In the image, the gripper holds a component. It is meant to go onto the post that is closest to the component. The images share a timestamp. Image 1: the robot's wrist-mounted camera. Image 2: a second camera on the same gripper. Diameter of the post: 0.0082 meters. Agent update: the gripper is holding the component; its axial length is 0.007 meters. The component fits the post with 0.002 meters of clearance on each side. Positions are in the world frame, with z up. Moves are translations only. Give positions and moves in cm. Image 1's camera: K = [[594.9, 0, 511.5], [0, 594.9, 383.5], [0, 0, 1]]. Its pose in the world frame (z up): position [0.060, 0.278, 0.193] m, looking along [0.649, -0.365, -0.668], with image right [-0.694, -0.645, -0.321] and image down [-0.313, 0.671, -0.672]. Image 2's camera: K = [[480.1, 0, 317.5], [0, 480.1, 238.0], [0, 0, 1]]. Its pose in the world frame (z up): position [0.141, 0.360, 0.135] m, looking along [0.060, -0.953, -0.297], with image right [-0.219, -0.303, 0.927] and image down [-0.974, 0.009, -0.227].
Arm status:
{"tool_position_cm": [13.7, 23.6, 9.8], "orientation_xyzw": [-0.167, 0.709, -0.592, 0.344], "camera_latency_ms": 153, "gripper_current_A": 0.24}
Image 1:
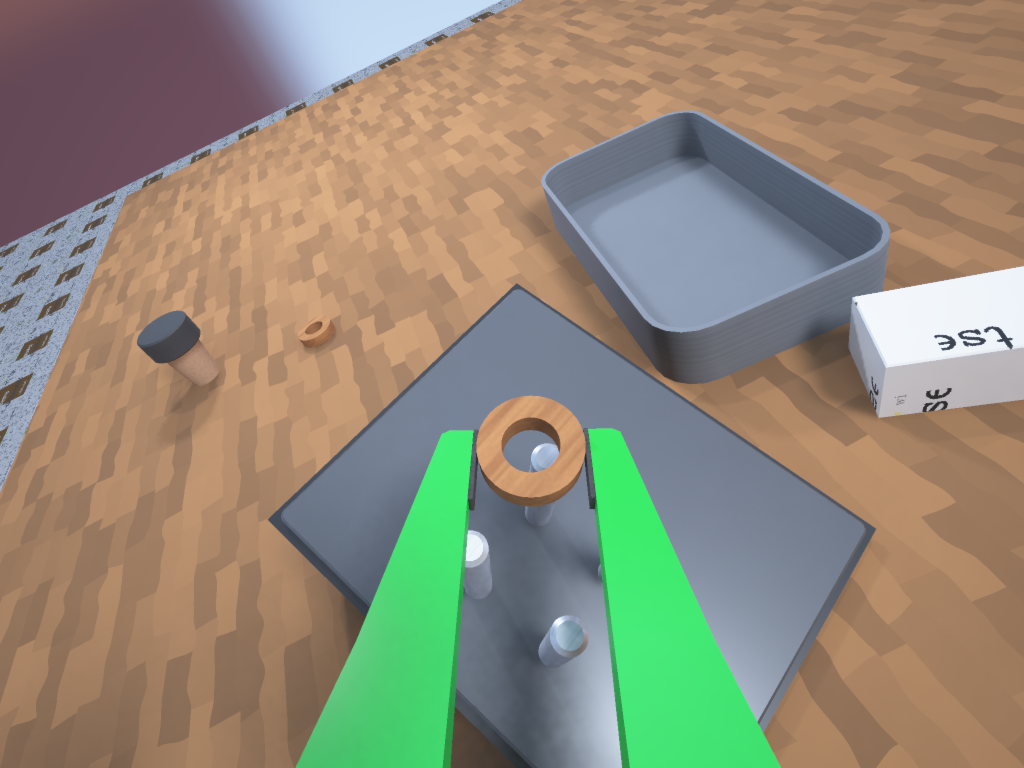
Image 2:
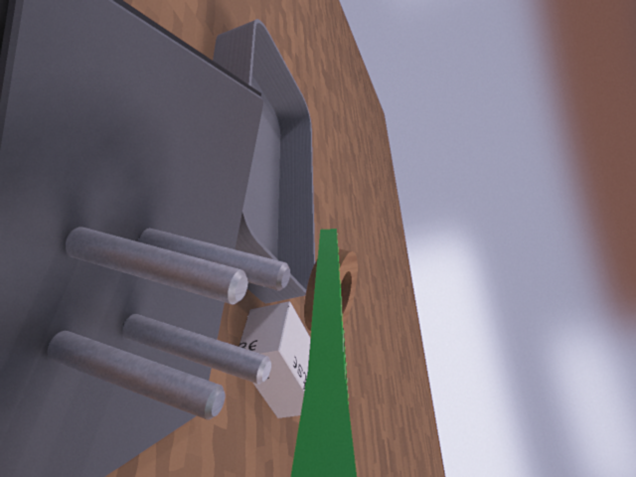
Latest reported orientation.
[-0.167, 0.709, -0.592, 0.344]
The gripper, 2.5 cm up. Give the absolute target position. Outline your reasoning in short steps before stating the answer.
Now at [13.7, 23.6, 9.8]
Move by [0.0, 0.0, 2.5]
x: 13.7 + 0.0 = 13.7
y: 23.6 + 0.0 = 23.6
z: 9.8 + 2.5 = 12.3
Answer: [13.7, 23.6, 12.3]
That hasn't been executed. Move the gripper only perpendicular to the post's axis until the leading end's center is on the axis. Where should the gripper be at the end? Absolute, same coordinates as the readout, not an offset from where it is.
[13.6, 23.0, 9.8]
